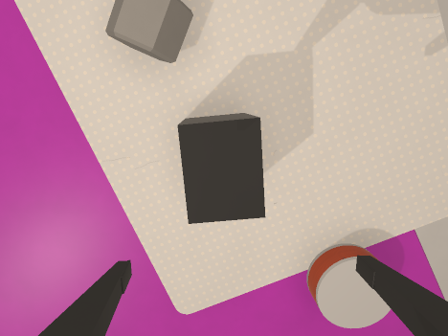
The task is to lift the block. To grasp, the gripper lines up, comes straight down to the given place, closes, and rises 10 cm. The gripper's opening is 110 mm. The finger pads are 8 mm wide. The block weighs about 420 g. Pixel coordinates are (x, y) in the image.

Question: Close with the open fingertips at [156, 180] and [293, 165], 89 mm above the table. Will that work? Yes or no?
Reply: Yes
